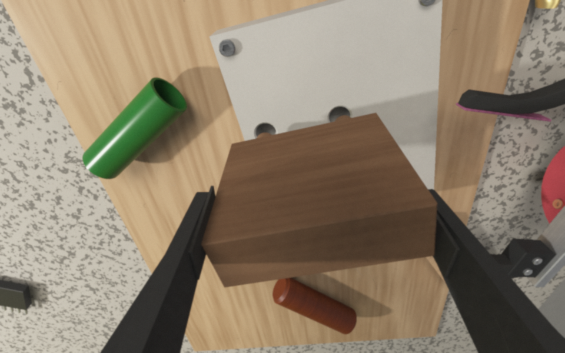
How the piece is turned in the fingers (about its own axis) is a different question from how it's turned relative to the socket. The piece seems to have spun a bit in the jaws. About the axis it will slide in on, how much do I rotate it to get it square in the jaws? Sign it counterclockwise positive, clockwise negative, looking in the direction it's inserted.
-12°
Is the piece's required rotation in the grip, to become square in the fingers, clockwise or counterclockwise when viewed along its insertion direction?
Clockwise
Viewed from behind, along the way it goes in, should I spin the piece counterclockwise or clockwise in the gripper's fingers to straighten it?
clockwise
